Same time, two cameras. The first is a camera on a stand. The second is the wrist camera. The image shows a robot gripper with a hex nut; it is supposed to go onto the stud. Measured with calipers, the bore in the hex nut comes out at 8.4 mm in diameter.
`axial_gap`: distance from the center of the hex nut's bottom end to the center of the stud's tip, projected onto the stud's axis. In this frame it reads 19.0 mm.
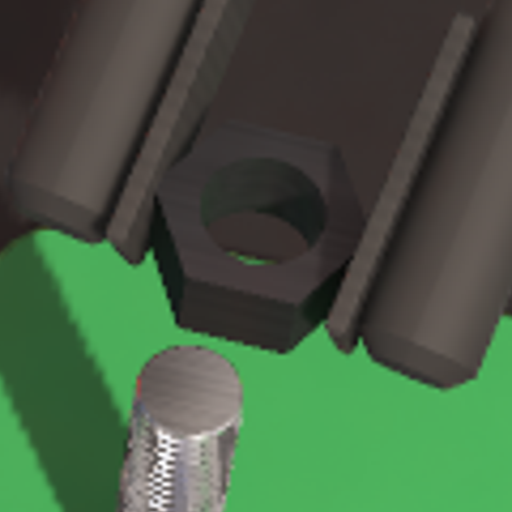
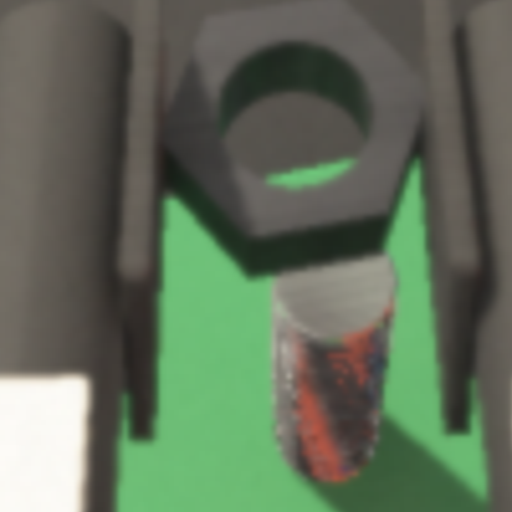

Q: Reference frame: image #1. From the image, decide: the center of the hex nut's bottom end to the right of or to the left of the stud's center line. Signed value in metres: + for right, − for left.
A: 0.0027
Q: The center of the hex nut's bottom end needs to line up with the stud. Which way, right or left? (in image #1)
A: Left
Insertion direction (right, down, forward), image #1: [-0.07, 0.59, 0.81]
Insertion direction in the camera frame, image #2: [-0.03, 0.53, 0.84]
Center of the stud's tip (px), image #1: (190, 390)
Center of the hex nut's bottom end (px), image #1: (252, 264)
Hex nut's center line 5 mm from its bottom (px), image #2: (294, 125)
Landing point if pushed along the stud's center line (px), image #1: (225, 405)
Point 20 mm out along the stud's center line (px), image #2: (343, 154)
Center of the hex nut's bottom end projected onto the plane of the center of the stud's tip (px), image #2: (291, 280)
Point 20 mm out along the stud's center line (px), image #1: (216, 240)
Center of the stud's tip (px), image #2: (335, 280)
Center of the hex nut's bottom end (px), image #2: (293, 161)
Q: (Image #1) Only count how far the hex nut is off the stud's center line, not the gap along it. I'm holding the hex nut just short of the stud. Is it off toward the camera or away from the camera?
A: It's off toward the camera.
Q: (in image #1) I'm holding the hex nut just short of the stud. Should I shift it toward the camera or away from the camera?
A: I should shift it away from the camera.
